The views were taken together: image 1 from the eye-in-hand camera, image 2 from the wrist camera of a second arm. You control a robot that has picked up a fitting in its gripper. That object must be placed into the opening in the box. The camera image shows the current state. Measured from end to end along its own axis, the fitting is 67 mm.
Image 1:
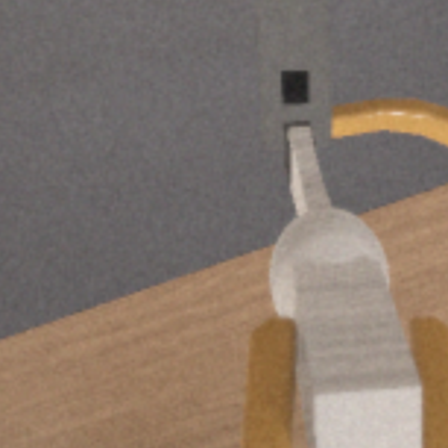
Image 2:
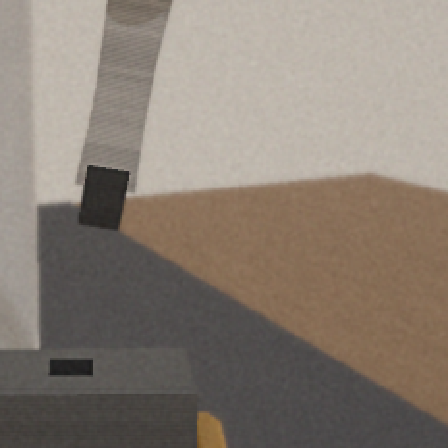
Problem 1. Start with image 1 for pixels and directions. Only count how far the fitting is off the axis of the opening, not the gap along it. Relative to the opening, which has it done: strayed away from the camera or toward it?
toward

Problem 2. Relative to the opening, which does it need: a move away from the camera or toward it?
away

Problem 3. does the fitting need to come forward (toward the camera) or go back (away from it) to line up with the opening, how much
back, 4 mm

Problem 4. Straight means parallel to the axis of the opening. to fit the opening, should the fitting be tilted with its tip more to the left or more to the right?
right

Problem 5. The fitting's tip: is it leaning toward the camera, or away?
away

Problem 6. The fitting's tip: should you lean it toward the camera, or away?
toward

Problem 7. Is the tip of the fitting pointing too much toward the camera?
No
